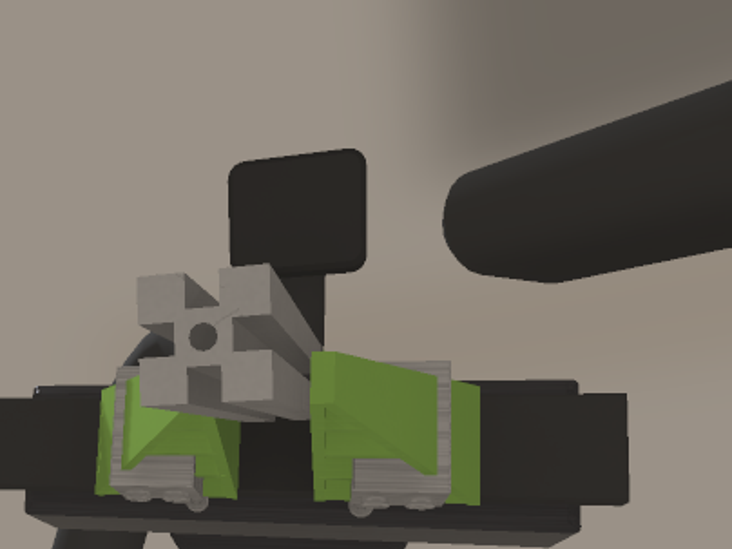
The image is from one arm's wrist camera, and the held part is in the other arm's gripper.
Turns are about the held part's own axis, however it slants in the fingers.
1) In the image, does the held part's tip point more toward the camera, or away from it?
toward
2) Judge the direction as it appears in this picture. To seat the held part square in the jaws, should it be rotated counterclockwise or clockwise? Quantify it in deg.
3 degrees clockwise
